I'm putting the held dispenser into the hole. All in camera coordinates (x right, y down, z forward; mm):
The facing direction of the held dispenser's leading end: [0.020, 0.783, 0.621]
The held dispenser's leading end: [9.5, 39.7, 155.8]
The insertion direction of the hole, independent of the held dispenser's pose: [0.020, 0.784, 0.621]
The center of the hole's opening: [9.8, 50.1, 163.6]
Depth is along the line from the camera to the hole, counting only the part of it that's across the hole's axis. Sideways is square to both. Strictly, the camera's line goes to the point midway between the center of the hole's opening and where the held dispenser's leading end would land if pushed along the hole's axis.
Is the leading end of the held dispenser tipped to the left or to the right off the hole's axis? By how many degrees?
0°
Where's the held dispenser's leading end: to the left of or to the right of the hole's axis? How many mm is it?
0 mm
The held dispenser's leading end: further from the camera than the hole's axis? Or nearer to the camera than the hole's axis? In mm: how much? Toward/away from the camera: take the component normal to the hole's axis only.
0 mm
